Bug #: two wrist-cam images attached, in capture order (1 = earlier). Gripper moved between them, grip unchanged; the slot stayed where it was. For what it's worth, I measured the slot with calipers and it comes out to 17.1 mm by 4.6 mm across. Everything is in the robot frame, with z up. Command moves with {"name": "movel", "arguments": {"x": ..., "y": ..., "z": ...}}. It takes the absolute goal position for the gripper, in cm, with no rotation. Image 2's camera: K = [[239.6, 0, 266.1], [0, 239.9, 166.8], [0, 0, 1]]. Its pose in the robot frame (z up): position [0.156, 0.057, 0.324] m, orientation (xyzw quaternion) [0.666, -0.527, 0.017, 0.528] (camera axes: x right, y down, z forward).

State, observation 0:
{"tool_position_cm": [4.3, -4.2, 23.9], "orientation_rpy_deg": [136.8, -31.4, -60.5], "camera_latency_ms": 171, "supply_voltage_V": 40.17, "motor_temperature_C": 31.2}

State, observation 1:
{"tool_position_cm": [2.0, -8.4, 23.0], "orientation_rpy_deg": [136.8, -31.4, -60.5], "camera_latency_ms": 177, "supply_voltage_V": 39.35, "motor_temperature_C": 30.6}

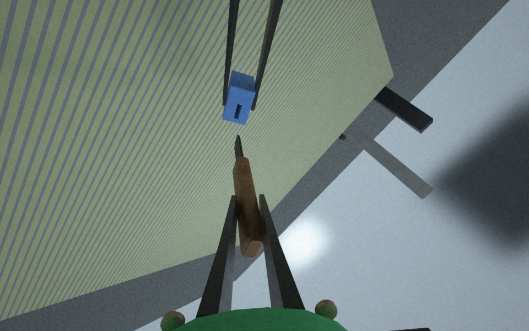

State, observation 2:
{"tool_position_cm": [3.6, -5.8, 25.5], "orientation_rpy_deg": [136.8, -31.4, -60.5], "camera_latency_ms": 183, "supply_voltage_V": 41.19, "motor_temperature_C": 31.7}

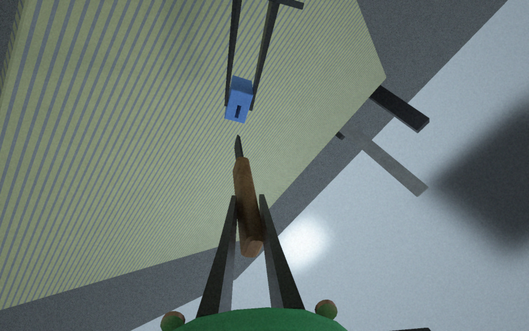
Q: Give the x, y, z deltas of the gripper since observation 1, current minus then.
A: [1.6, 2.6, 2.5]
